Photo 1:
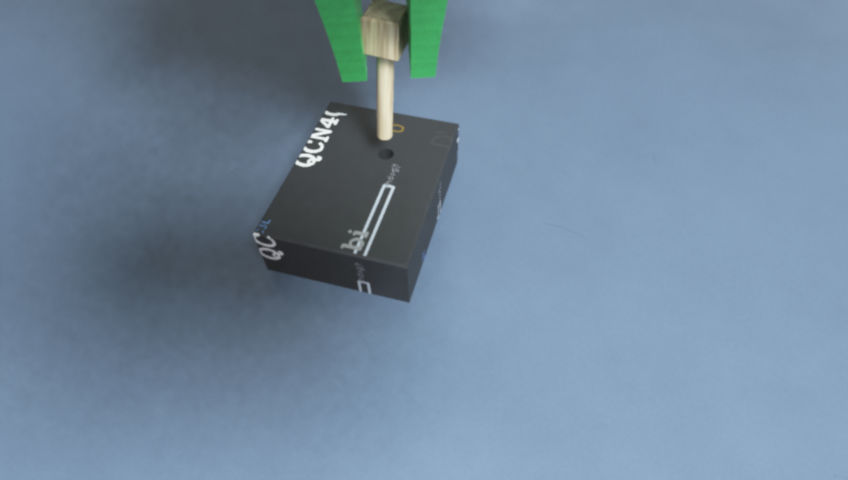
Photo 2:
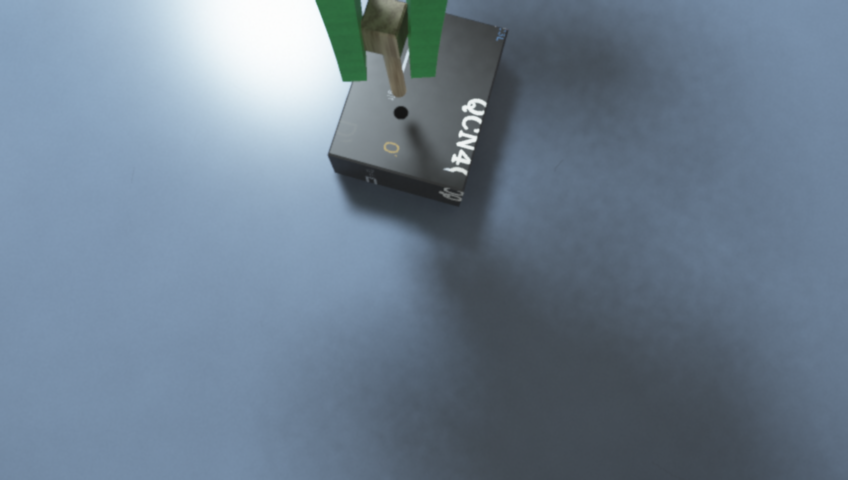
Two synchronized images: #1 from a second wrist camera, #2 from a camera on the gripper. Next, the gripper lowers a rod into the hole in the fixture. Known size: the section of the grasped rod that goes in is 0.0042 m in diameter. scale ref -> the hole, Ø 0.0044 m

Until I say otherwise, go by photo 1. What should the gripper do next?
Swing the rod's upper end 4 degrees left, pivoting on its leading end. Move the rod 2 mm away from the camera. Then guide it straight in.
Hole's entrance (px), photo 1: (385, 154)
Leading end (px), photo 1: (384, 134)
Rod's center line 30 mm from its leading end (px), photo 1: (385, 34)
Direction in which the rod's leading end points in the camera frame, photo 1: [-0.06, 0.61, 0.79]
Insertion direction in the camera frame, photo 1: [0.01, 0.61, 0.79]
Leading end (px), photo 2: (399, 90)
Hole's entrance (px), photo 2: (400, 112)
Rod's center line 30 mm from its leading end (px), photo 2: (385, 30)
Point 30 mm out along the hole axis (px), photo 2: (398, 60)
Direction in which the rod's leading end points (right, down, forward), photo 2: [0.06, 0.19, 0.98]
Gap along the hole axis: 9 mm
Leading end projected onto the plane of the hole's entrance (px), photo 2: (399, 105)
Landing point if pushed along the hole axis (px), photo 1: (386, 159)
